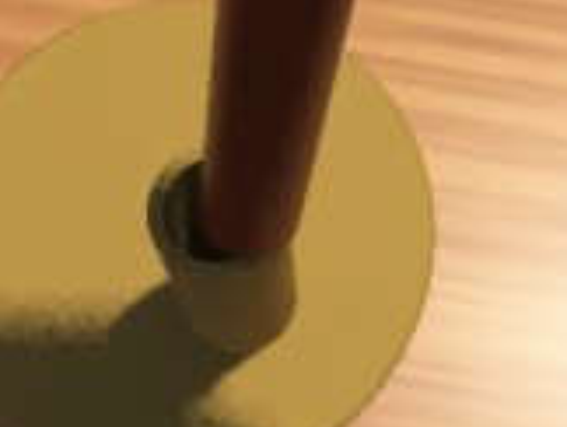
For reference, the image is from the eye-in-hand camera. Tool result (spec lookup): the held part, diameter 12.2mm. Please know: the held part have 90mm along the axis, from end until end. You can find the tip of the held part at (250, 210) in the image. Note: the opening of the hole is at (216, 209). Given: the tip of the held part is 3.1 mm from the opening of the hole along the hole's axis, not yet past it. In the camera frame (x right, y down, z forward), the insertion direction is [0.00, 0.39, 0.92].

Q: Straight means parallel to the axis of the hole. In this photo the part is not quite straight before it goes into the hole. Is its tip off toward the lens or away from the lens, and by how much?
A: Toward the lens, 6°
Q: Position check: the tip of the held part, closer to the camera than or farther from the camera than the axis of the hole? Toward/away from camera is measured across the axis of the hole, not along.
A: closer
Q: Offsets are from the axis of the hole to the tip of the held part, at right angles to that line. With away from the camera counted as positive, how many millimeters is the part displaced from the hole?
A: -2.1 mm
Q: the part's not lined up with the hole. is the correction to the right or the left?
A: to the left
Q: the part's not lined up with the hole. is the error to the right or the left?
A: to the right
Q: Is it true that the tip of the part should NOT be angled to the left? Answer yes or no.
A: yes
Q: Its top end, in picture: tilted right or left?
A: right
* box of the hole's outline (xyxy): [162, 157, 271, 262]
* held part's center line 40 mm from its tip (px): (278, 38)
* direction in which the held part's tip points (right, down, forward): [-0.12, 0.50, 0.86]
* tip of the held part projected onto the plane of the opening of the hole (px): (251, 217)
